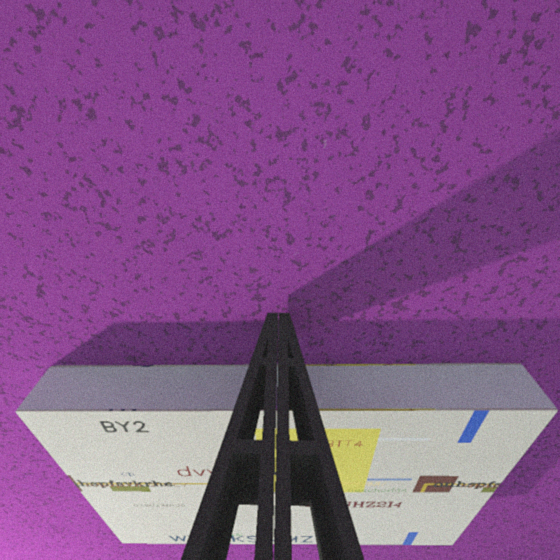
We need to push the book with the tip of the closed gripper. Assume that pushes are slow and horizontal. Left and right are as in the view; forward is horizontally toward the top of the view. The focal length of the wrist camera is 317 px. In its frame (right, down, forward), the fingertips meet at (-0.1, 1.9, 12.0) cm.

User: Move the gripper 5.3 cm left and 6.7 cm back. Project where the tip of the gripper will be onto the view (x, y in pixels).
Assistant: (171, 429)

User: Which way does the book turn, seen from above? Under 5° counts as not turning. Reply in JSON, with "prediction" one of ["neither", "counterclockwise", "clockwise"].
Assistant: {"prediction": "counterclockwise"}
